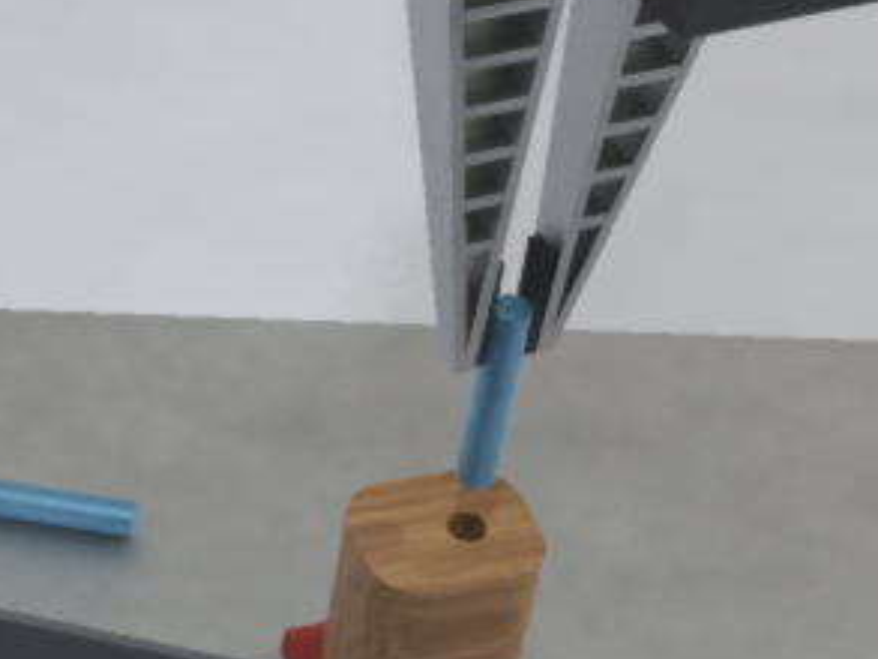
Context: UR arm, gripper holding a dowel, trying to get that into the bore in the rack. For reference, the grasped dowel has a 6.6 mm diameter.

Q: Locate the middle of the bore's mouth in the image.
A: (466, 526)
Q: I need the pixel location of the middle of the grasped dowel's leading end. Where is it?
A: (475, 475)
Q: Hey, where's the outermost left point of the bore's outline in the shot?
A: (445, 522)
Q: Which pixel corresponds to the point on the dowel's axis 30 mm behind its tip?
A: (505, 339)
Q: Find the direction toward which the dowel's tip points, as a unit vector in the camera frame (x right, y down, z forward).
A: [-0.18, 0.75, 0.63]
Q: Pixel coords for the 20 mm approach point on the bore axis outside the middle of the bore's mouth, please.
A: (485, 438)
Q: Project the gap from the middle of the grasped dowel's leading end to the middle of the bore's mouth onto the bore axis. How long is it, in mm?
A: 11 mm
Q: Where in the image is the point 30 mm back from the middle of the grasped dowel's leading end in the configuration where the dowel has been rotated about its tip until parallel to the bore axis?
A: (503, 338)
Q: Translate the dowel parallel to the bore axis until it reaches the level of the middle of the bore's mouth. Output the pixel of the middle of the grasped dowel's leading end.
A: (465, 523)
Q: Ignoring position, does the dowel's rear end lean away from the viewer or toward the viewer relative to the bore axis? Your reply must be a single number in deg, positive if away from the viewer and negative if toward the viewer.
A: 0
